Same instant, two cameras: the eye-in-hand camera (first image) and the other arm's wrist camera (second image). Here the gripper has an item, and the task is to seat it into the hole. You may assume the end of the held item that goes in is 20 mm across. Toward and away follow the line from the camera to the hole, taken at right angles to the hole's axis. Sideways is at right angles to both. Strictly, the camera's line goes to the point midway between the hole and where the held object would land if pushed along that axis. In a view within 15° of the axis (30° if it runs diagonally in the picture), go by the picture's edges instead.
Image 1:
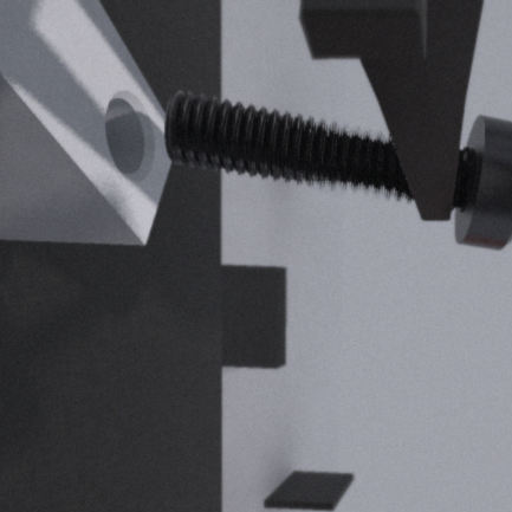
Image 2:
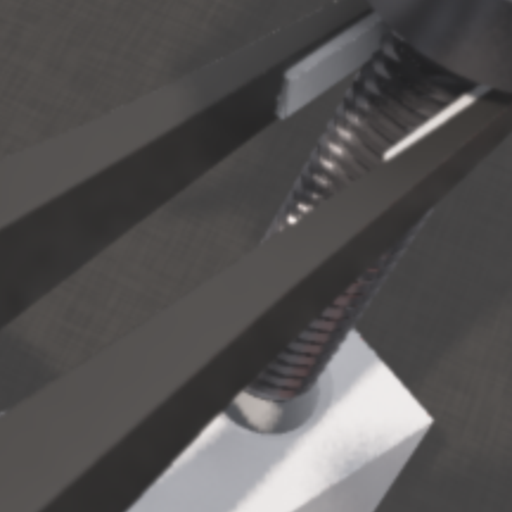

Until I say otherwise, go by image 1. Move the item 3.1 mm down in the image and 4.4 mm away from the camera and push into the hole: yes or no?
No. Swing the item's rear end 9° up in the image and 11° towards the camera, pivoting on its leading end. Then make that move, and slide it straight in.
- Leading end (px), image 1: (174,126)
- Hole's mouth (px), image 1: (131,137)
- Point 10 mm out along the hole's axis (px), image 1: (166,138)
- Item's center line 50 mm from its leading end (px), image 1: (359,160)
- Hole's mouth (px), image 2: (266,378)
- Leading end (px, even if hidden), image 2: (262,357)
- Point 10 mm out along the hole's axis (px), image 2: (277,352)
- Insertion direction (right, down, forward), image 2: [-0.03, 0.57, 0.82]
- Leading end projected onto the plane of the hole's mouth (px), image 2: (246,395)
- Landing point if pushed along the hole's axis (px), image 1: (121,125)
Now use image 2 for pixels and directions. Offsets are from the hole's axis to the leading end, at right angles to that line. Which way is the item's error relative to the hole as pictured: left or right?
Left
